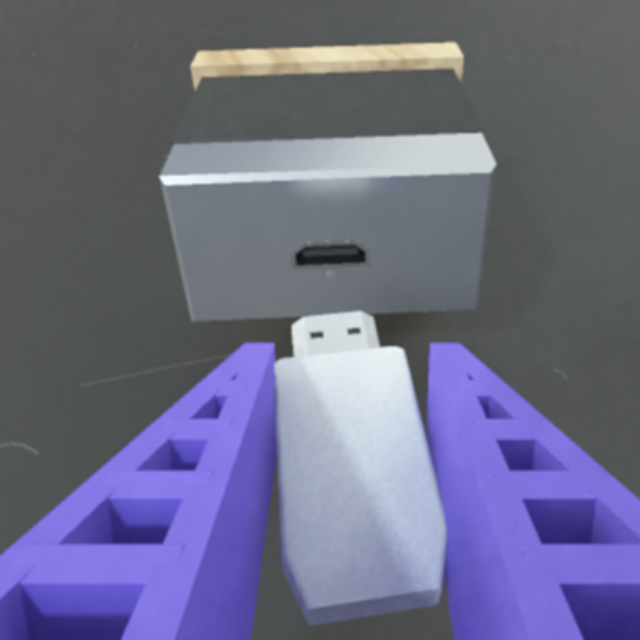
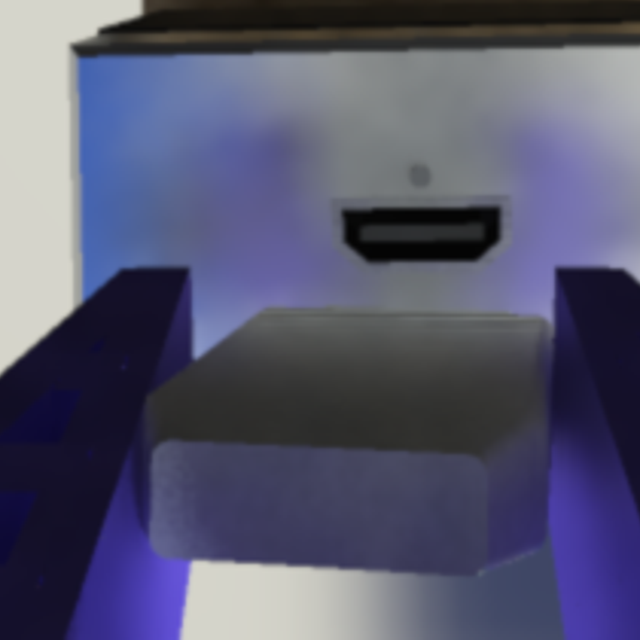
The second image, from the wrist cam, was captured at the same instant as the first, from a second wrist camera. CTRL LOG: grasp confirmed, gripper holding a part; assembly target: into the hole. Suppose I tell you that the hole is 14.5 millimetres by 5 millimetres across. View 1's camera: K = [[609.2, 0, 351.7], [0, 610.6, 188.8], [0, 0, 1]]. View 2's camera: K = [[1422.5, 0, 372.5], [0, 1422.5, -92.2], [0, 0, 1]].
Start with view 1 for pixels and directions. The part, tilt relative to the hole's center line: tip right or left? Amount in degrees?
left, 6°
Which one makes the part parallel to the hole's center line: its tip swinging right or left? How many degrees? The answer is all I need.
right, 6°
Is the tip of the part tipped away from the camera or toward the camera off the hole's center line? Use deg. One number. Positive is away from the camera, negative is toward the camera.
-6
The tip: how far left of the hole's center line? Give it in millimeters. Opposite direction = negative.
-0.3
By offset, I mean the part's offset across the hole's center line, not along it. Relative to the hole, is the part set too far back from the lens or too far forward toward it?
Too far forward toward the lens, 3.0 mm.
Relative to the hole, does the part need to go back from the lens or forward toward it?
Back from the lens, 3.0 mm.
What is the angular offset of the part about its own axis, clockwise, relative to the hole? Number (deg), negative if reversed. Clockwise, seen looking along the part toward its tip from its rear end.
+1
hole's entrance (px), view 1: (330, 254)
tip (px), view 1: (332, 321)
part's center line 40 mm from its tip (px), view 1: (370, 579)
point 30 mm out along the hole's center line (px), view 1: (331, 368)
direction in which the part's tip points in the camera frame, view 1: [-0.14, -0.61, 0.78]
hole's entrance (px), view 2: (421, 234)
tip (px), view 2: (417, 337)
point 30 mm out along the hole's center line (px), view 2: (421, 325)
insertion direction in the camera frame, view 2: [0.04, 0.02, 1.00]
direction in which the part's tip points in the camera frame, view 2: [0.14, 0.12, 0.98]
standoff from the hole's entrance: 22.4 mm
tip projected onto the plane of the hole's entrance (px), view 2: (418, 267)
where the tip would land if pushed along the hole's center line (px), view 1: (331, 243)
